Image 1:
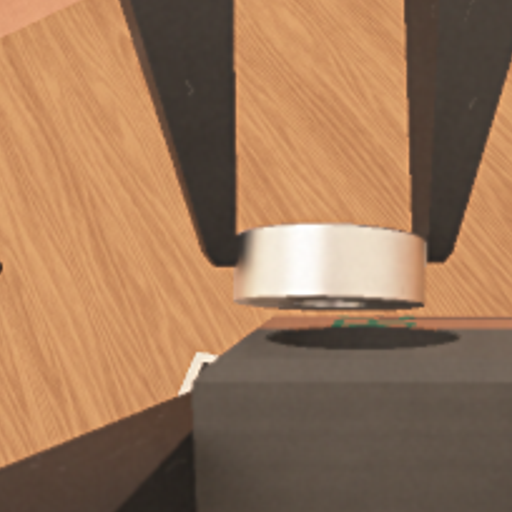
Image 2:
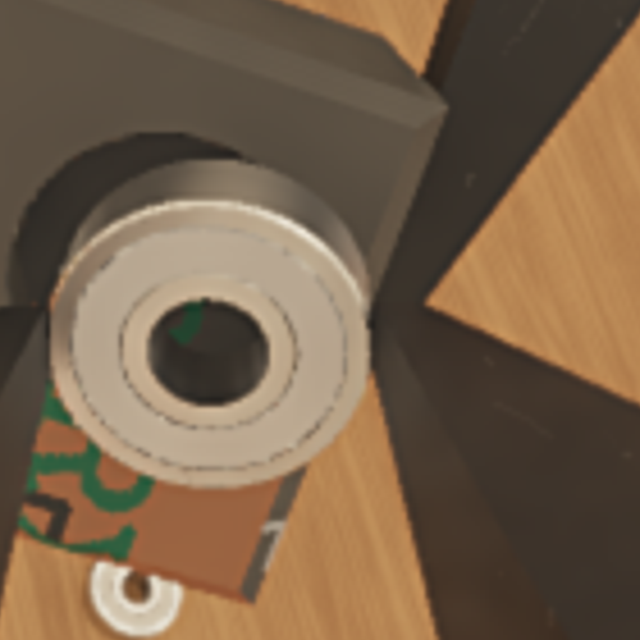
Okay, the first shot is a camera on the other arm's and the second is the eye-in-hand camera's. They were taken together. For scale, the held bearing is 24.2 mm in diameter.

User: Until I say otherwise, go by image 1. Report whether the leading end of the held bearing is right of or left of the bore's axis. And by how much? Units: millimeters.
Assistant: 4.3 mm left
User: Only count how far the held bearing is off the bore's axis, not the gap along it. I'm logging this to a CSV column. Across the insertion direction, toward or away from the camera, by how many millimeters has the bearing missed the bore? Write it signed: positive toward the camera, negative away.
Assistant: 0.9
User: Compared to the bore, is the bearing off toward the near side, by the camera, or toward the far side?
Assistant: Toward the near side, 0.9 mm.
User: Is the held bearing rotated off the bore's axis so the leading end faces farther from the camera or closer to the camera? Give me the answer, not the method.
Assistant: closer
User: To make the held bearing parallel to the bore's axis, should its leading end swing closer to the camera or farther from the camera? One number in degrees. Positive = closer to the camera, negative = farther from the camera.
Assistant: -10
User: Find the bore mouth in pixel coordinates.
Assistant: (363, 335)
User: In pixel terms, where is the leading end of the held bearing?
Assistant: (330, 304)
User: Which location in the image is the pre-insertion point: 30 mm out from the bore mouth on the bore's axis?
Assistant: (362, 94)
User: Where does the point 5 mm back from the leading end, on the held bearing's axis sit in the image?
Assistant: (330, 265)
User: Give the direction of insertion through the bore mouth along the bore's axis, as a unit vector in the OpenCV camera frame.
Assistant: [0.00, 0.99, 0.17]
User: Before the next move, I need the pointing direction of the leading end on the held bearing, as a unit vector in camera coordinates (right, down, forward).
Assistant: [-0.01, 1.00, -0.01]
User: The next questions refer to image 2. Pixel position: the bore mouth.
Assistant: (160, 285)
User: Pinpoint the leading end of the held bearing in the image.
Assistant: (214, 303)
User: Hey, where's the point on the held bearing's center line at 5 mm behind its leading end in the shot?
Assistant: (210, 333)
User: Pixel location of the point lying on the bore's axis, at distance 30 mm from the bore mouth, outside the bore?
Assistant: (147, 426)
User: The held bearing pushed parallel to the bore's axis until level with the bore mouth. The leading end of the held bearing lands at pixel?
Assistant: (214, 287)
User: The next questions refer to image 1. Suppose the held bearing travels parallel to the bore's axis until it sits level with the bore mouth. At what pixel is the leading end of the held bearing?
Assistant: (330, 336)
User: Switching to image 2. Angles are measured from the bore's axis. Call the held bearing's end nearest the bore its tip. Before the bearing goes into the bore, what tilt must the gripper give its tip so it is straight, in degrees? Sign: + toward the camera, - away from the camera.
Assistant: -9°
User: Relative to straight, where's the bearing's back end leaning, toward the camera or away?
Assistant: It's leaning away from the camera.
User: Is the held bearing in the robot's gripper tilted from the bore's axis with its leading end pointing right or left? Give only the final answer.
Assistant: right
